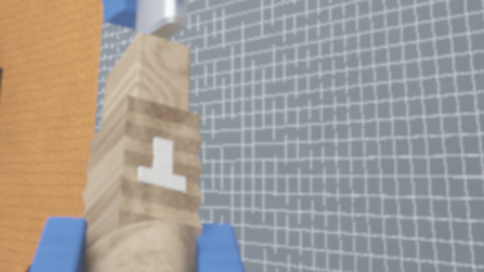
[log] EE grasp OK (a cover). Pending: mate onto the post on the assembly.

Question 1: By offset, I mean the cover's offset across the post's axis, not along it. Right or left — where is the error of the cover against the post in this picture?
Left

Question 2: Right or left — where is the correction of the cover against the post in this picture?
Right

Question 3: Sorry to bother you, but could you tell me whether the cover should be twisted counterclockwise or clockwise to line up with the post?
Clockwise

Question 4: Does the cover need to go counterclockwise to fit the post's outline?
No

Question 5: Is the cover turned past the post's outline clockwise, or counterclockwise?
counterclockwise

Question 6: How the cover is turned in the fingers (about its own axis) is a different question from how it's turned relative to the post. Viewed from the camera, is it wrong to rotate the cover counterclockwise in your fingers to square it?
No

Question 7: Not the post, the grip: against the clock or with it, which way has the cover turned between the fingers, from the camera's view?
with

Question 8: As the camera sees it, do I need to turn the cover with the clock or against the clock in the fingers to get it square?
against

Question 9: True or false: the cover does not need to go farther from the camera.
True

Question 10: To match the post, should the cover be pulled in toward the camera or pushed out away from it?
Pulled in
